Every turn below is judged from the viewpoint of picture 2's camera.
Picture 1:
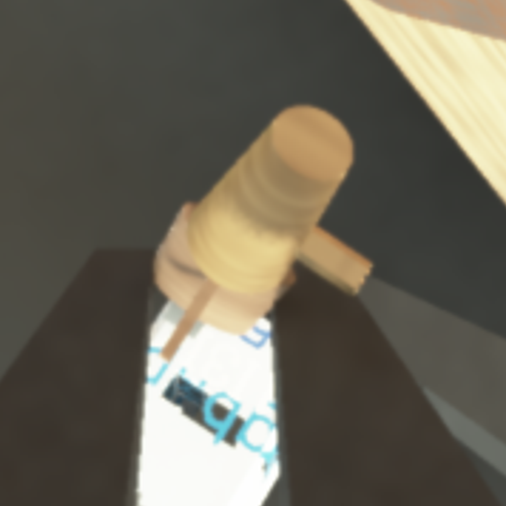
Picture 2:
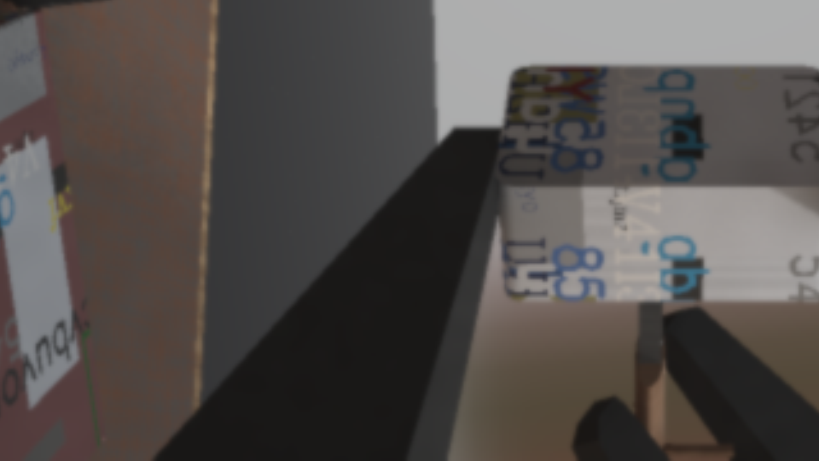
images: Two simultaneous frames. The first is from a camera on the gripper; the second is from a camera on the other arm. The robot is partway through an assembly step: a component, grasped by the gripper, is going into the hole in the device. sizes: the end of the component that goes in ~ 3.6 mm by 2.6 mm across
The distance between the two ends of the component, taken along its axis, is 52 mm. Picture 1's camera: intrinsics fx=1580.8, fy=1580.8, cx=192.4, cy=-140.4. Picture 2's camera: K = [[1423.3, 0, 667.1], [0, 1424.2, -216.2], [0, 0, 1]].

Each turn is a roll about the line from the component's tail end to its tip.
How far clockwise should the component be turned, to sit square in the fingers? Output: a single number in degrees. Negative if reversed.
31
